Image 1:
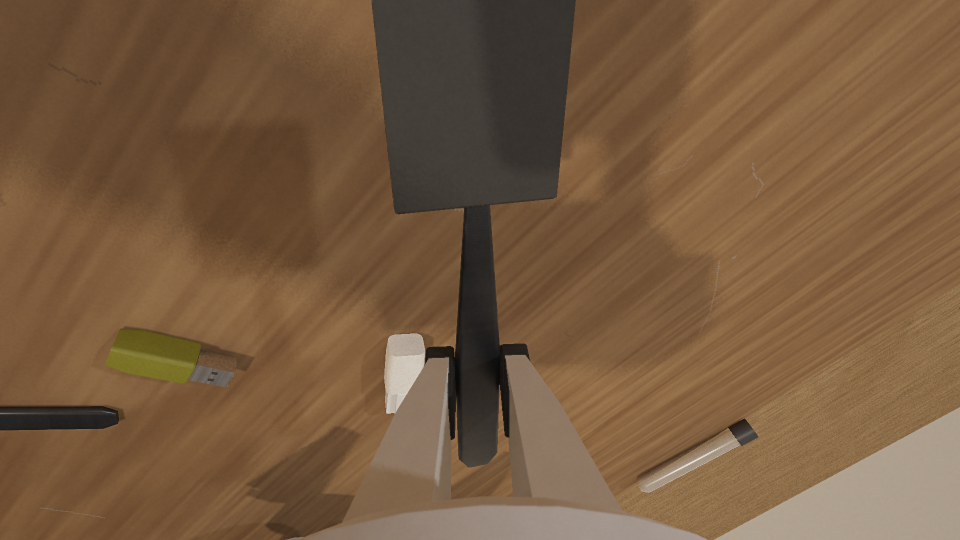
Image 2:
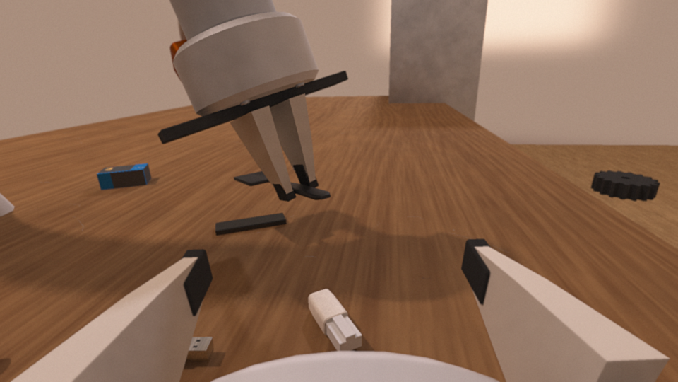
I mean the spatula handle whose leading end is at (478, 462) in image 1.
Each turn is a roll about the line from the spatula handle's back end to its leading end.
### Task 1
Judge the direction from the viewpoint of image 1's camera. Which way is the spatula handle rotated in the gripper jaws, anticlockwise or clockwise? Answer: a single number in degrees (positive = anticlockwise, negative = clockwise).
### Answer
12

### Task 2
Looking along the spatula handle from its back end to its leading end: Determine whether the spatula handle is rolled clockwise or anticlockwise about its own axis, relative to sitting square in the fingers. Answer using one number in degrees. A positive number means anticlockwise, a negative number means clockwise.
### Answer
12

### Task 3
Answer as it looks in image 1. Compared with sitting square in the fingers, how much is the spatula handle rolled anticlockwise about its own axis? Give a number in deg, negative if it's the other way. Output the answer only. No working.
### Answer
12

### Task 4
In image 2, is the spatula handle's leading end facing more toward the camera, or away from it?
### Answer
Toward
